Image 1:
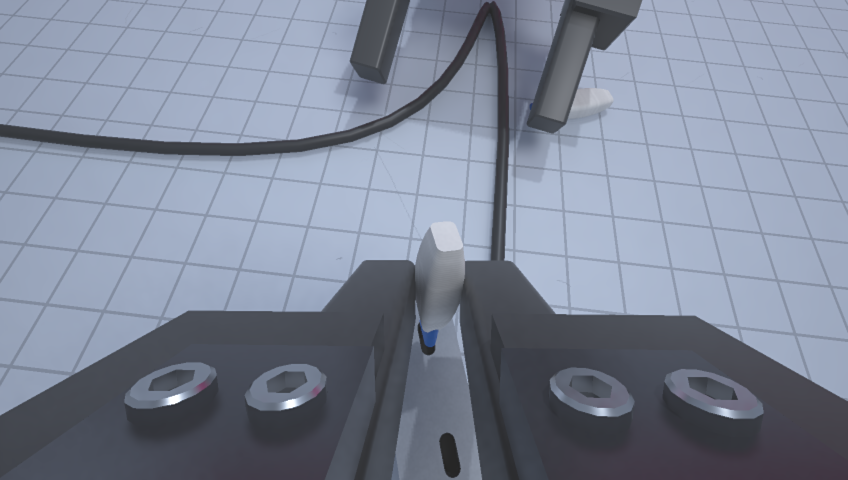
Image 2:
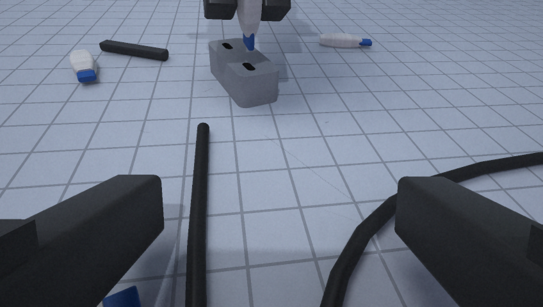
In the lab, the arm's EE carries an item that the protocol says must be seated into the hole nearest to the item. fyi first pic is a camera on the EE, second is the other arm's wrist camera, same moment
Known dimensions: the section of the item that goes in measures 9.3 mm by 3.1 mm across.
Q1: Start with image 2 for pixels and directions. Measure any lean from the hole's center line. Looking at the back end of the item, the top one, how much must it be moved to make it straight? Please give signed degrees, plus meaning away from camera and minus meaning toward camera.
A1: +18°

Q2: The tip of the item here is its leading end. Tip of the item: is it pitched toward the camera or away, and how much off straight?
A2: Away, 18°

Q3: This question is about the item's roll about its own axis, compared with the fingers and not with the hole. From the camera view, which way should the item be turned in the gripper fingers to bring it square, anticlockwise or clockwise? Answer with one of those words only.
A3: clockwise

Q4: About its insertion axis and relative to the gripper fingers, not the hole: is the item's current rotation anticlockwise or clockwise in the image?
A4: anticlockwise
